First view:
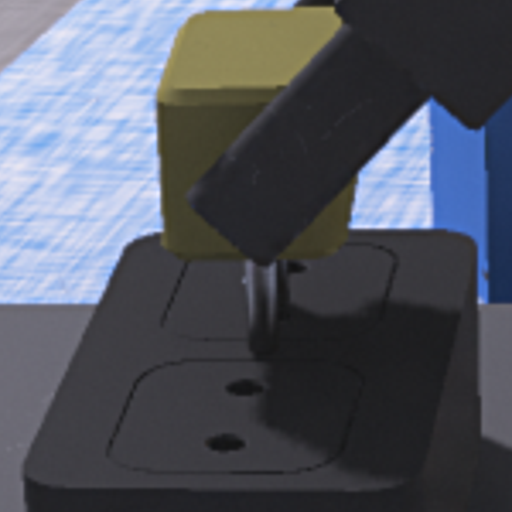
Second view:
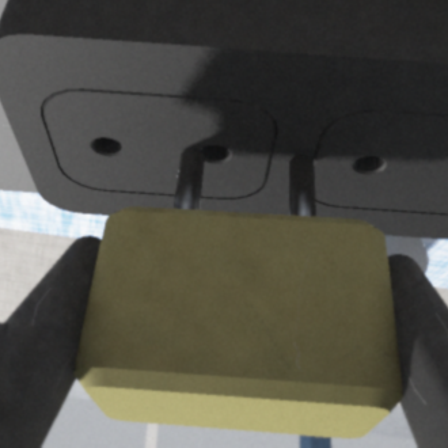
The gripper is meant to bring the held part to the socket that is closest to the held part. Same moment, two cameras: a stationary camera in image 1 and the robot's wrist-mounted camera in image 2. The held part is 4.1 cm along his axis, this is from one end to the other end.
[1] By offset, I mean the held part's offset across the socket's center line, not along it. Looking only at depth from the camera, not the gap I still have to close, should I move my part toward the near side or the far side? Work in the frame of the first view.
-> Toward the far side.

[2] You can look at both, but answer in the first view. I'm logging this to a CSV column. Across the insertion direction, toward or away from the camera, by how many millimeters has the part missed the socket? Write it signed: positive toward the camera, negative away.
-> 15.0

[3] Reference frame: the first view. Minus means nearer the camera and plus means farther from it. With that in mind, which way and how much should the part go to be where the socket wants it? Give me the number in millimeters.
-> +15.0 mm

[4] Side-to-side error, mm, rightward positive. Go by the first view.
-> -2.0 mm

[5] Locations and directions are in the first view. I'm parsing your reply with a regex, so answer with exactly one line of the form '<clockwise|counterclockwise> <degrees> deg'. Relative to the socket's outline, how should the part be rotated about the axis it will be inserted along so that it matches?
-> clockwise 3 deg

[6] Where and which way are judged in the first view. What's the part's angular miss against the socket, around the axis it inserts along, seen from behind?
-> 3 degrees counterclockwise

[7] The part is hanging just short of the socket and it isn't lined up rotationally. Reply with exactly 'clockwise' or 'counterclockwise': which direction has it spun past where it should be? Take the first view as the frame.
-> counterclockwise
